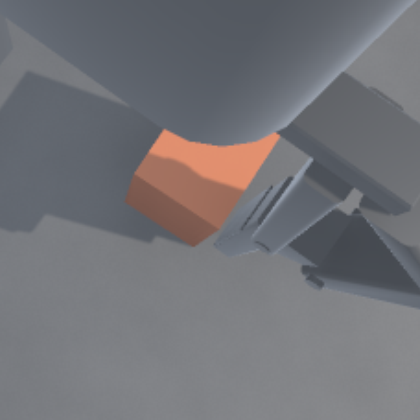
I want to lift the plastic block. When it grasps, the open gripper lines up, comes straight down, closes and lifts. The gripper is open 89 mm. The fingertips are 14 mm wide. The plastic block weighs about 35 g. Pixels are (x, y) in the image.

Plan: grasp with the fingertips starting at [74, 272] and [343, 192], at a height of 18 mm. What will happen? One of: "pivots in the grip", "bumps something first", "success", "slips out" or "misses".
slips out
